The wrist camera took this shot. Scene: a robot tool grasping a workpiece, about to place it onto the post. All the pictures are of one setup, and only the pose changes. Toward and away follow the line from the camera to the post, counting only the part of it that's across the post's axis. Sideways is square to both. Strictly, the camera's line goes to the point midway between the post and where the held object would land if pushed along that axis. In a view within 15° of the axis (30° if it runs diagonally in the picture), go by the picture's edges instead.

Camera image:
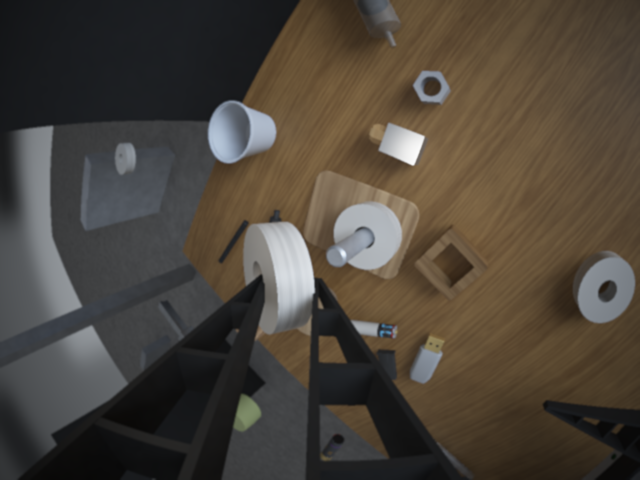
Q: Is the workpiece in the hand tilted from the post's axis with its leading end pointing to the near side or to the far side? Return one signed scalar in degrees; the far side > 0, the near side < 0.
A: -25

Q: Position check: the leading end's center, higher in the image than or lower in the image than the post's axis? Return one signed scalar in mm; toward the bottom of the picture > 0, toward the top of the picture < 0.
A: -4.3
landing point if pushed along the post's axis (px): (333, 248)
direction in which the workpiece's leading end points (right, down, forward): [0.87, -0.09, 0.48]
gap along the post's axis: 40.6 mm

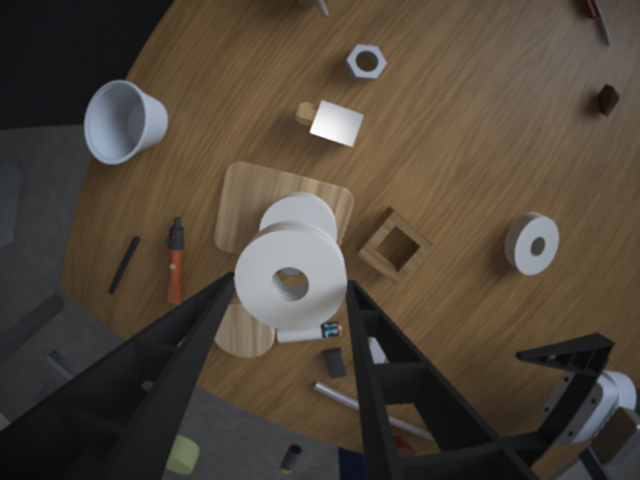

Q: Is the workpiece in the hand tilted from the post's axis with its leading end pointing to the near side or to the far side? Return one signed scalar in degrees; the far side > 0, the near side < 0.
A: 0

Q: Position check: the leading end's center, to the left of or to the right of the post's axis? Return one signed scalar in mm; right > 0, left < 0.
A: 1.0
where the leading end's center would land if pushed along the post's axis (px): (293, 269)
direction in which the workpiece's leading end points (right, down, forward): [0.00, -0.32, 0.95]
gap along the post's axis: 0.4 mm

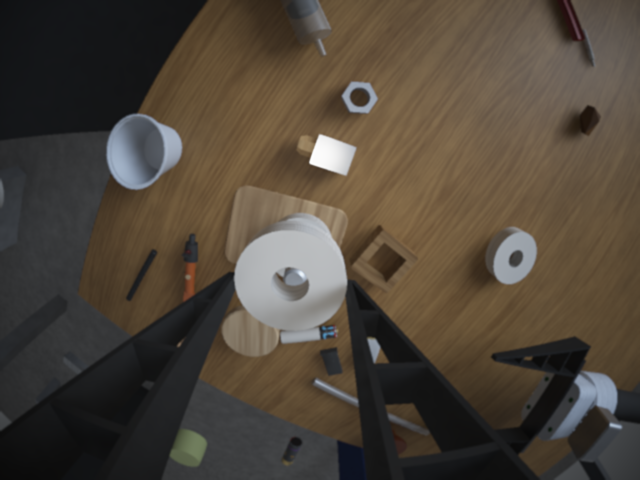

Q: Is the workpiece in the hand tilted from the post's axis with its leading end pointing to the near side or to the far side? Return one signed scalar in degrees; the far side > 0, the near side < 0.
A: 0
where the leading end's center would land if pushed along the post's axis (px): (296, 251)
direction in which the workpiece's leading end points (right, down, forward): [0.00, -0.32, 0.95]
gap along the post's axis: 22.0 mm

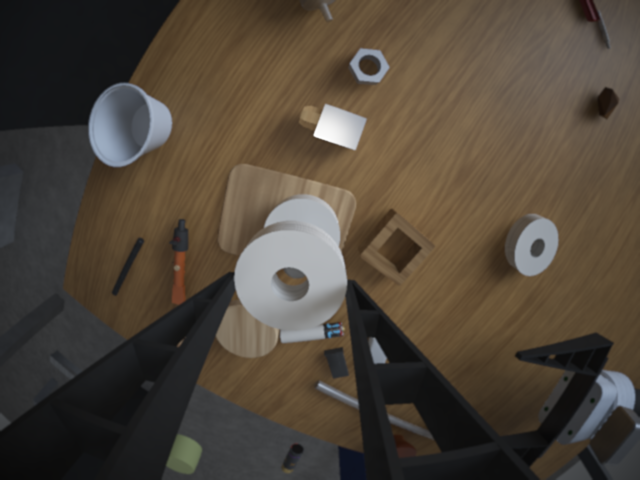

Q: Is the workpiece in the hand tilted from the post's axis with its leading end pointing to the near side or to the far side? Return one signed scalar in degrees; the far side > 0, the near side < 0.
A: 0

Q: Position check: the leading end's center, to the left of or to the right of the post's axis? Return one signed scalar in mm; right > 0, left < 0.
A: -1.4
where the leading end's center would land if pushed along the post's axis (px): (293, 267)
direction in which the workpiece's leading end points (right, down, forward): [0.00, -0.32, 0.95]
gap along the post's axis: 2.4 mm

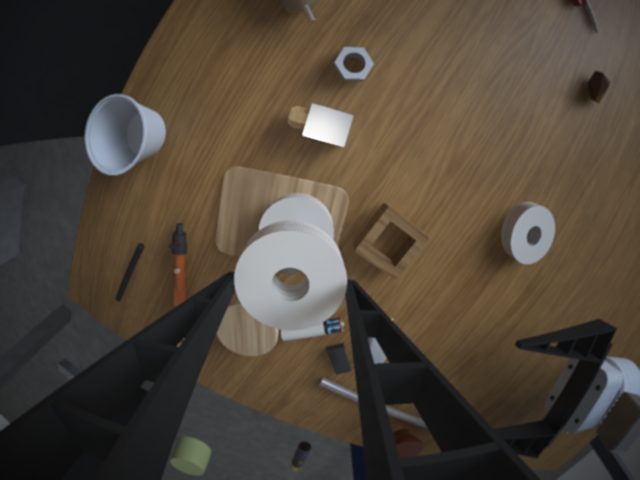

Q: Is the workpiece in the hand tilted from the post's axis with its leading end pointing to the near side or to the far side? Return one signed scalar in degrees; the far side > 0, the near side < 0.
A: 0

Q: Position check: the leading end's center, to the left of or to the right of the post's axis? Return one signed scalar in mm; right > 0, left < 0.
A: 1.5
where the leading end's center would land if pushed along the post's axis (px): (292, 264)
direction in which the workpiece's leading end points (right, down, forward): [-0.06, -0.34, 0.94]
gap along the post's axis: 5.7 mm

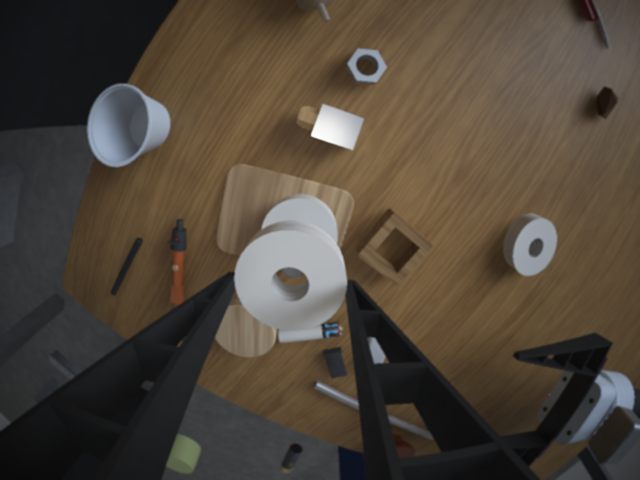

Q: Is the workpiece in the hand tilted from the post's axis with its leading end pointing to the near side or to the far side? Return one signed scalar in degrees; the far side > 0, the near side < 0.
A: 0

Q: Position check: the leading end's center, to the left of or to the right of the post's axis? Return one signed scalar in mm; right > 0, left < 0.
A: 0.0
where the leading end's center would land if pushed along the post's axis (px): (293, 267)
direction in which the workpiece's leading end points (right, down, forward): [0.00, -0.32, 0.95]
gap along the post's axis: 2.7 mm

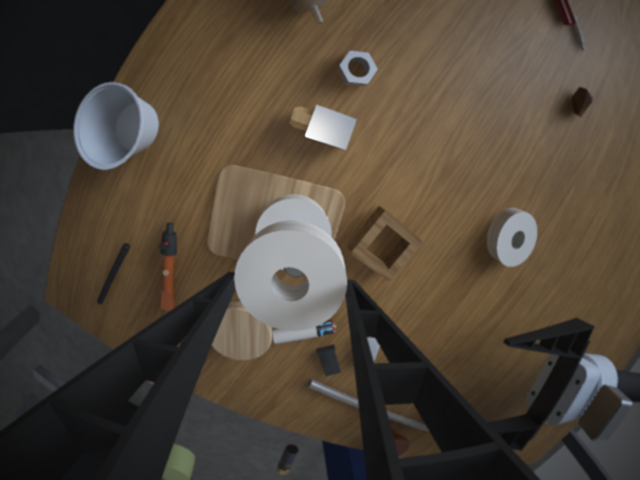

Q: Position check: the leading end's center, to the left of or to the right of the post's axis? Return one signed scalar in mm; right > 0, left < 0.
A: -1.6
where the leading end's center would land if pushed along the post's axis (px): (292, 266)
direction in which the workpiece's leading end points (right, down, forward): [0.00, -0.32, 0.95]
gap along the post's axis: 3.6 mm
